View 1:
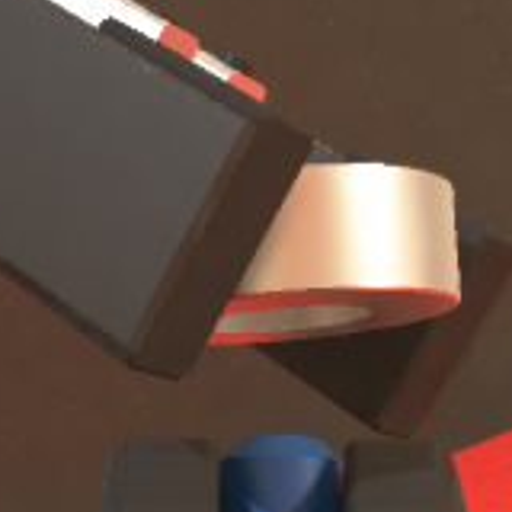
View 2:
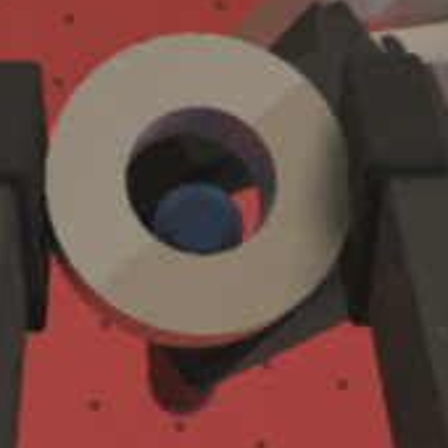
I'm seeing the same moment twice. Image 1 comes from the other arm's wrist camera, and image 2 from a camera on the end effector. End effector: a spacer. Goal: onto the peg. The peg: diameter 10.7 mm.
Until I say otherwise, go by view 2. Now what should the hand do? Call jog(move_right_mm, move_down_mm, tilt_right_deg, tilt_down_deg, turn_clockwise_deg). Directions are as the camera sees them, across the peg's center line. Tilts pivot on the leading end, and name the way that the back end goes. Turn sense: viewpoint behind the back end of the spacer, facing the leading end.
jog(1.4, -0.5, -6, -2, 0)
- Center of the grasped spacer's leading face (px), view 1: (285, 319)
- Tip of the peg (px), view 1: (280, 440)
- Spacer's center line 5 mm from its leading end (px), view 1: (280, 263)
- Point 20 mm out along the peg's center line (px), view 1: (282, 214)
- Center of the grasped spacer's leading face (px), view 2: (188, 203)
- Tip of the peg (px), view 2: (198, 223)
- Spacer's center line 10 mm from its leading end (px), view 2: (201, 179)
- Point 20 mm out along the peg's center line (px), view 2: (203, 174)
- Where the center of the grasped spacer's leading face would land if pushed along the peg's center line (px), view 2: (186, 227)
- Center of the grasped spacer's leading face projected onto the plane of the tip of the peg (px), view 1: (284, 442)

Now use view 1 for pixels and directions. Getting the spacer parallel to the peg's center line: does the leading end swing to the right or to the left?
Left

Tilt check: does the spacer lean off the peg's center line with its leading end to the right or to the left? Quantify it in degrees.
Right, 5°

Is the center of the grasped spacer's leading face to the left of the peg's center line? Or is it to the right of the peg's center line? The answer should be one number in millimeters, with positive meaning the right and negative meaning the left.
0

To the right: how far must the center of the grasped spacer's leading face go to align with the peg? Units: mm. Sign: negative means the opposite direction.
0
